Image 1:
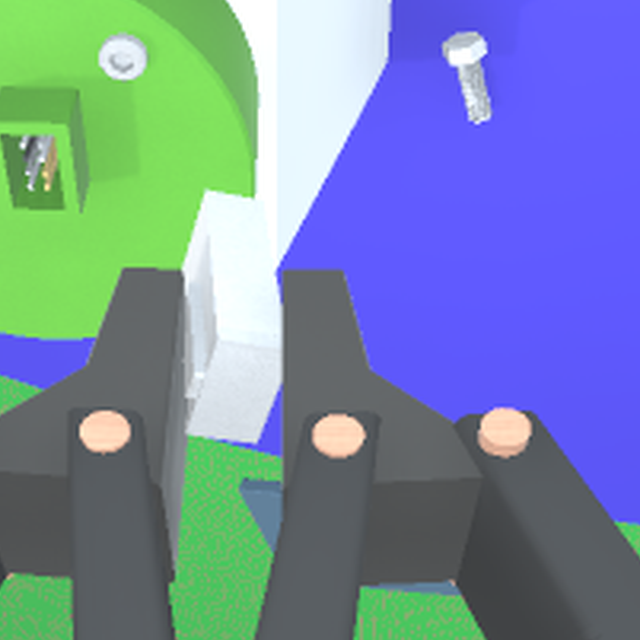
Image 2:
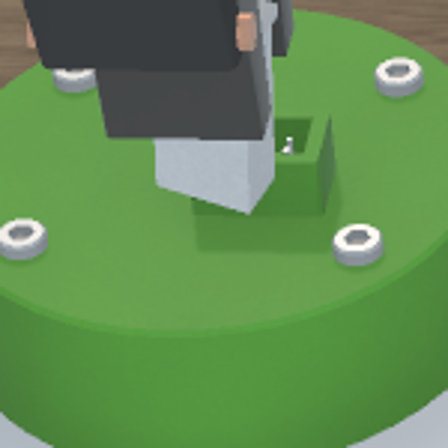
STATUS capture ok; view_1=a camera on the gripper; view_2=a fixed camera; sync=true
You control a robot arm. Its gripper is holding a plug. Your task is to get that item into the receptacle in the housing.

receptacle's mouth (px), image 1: [33, 173]
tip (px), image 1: [221, 234]
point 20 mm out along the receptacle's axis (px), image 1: [2, 269]
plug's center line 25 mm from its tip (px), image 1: [235, 365]
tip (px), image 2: [215, 182]
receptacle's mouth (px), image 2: [258, 134]
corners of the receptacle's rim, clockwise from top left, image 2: [213, 116], [313, 117], [303, 153], [203, 151]
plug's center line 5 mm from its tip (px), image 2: [214, 153]
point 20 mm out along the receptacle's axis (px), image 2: [243, 10]
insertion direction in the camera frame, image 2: [0.06, 0.83, 0.56]
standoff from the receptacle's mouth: 12.5 mm
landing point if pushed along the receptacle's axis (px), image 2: [225, 261]
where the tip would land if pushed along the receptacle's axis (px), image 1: [225, 175]
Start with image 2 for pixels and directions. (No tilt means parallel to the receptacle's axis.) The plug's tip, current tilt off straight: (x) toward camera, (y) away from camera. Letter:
y
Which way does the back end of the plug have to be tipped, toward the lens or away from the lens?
Away from the lens
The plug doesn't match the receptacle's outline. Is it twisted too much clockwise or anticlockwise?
clockwise
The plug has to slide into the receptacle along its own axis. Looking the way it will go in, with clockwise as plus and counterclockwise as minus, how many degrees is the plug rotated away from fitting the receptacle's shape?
+16°
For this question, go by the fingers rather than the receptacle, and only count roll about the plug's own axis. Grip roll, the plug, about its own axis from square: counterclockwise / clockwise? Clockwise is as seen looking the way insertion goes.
clockwise
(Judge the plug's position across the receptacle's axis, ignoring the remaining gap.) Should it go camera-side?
No.
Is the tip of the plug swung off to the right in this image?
No.
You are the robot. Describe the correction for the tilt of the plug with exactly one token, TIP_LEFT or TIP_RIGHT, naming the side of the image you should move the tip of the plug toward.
TIP_RIGHT
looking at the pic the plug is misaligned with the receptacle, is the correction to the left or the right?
to the right
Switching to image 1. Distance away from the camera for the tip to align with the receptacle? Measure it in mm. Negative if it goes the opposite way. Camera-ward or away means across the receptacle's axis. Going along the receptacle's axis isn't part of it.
6.7
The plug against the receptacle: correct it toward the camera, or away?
away
